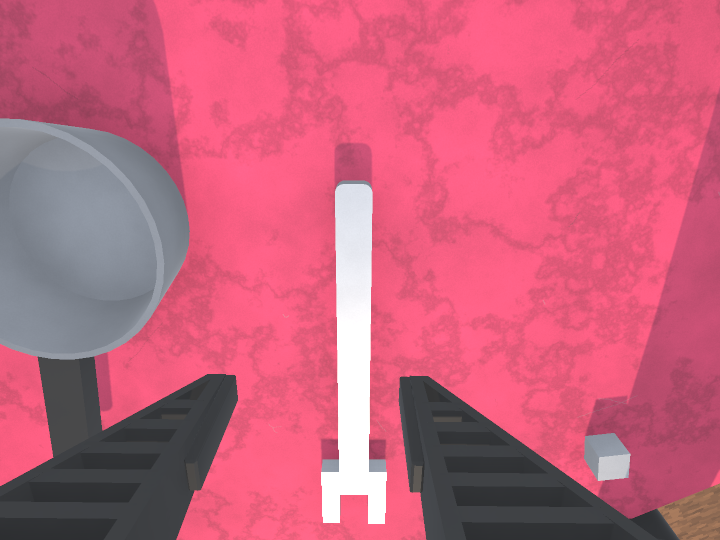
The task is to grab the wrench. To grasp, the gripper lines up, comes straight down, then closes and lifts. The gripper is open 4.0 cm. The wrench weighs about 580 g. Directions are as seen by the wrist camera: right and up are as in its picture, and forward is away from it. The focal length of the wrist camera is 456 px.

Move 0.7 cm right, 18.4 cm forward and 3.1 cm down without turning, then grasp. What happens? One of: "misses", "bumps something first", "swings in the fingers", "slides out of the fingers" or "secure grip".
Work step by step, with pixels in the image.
Open fingertips: [324, 361] and [386, 362]
Their height above the table: 0.8 cm
Way in: clear.
The fingers overlap it by 0.5 cm from their tips.
Width at the pads: 2.0 cm
Once gripped, the pads press on it head-on.
Weight: about 580 g
Center of mass: [353, 388], 2.1 cm horizontally from the middle of where it's gripped
The pads can hold that.
Answer: secure grip

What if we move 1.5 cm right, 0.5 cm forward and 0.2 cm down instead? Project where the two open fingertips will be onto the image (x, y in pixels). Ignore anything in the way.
[299, 388] and [453, 390]

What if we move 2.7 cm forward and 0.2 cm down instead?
[261, 371] and [391, 372]
